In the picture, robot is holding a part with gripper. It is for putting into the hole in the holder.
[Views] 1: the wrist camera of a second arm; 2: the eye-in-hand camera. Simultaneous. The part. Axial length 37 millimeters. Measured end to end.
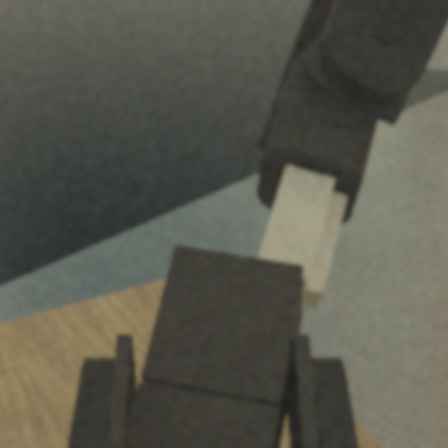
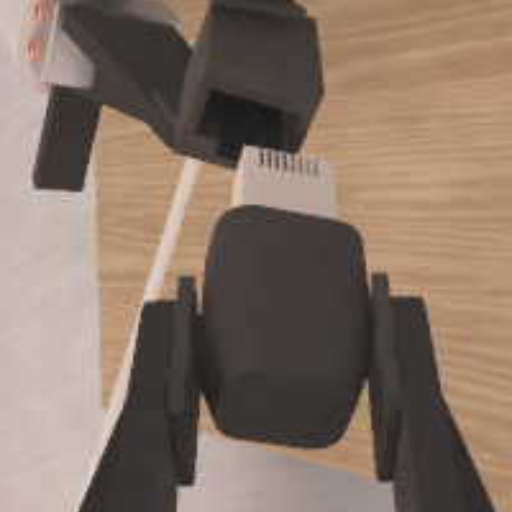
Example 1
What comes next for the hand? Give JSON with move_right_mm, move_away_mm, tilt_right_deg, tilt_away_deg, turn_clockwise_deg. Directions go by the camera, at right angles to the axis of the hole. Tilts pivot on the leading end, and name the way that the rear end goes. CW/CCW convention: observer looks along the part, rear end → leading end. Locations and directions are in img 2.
{"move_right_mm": -4.4, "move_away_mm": -5.7, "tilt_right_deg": 1, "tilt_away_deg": -5, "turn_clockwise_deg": 6}
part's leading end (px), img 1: (277, 289)
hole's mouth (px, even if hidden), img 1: (242, 282)
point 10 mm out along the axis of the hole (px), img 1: (257, 210)
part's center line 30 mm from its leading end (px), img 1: (330, 106)
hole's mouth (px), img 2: (247, 124)
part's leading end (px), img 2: (282, 172)
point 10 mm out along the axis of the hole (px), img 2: (246, 167)
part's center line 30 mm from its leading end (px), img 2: (284, 353)
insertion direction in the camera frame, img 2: [-0.04, -0.49, 0.87]
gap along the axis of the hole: 2.4 mm
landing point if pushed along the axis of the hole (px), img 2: (282, 162)
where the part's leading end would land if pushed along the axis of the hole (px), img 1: (274, 307)
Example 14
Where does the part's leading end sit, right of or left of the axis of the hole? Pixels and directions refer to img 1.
right
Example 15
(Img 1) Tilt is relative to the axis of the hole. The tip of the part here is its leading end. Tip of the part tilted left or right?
Left
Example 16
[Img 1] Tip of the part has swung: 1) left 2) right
1
